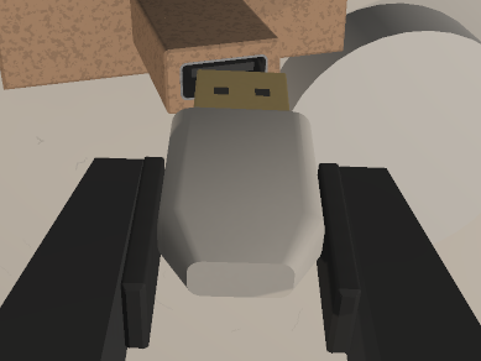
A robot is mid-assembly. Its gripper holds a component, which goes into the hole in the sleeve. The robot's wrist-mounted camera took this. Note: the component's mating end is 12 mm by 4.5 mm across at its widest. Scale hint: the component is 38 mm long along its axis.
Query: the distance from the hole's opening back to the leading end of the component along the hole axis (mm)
9.2 mm
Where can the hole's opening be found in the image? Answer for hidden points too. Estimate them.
(224, 77)
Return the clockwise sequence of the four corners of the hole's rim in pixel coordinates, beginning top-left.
(181, 65), (265, 56), (265, 88), (183, 98)
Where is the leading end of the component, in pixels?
(241, 85)
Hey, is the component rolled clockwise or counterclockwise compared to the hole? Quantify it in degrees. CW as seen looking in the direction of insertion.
Clockwise, 2°
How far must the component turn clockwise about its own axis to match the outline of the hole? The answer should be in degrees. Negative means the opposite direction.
-2
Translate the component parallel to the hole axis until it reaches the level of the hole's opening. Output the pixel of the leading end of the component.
(222, 59)
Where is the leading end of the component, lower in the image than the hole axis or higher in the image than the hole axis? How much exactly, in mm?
Higher, 2.9 mm
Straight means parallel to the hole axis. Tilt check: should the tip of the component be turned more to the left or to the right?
left
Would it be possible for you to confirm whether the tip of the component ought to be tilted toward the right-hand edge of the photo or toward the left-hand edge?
It ought to be tilted toward the left-hand edge.
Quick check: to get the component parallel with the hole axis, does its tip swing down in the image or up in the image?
Down
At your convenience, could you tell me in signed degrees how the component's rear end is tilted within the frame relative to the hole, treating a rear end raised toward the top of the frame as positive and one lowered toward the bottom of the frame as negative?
-4°
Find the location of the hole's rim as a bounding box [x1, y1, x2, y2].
[181, 56, 265, 98]
